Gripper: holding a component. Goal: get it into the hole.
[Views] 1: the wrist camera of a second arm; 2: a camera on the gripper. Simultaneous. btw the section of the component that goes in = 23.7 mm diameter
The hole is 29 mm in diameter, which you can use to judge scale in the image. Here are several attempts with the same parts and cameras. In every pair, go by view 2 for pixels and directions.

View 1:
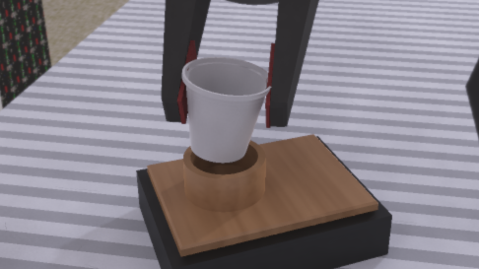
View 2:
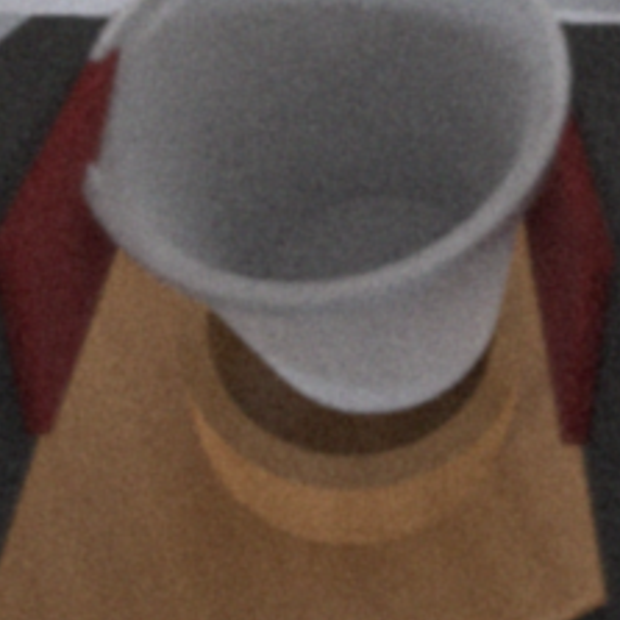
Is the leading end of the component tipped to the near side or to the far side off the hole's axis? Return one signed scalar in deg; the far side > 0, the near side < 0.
0
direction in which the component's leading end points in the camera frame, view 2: [0.14, 0.60, 0.78]

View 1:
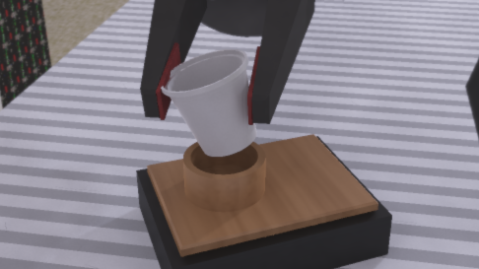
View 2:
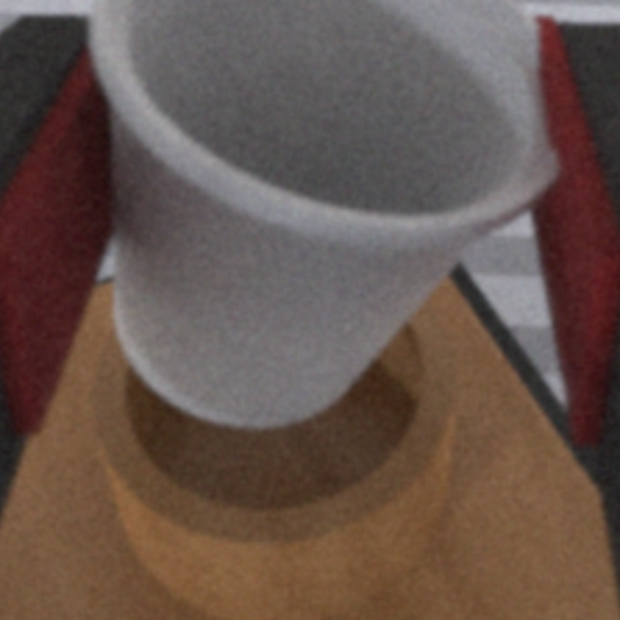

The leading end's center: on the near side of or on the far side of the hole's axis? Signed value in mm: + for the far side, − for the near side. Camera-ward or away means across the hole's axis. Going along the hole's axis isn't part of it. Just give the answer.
1.0
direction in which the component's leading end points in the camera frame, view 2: [-0.30, 0.72, 0.63]

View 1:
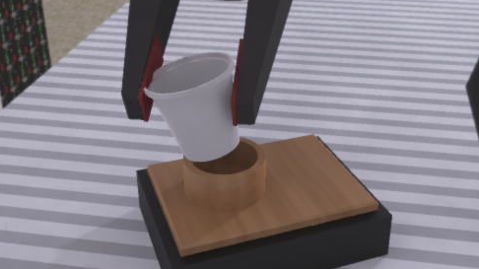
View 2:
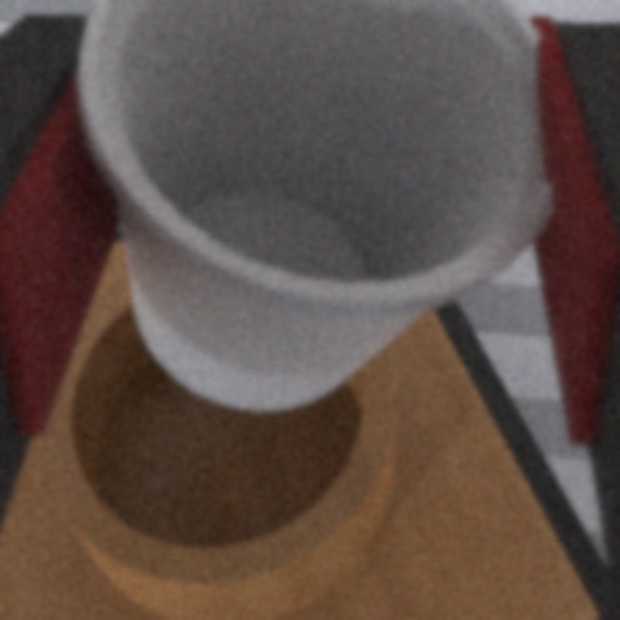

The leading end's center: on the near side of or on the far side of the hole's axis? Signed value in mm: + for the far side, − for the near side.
5.5
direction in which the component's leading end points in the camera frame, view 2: [-0.25, 0.60, 0.76]
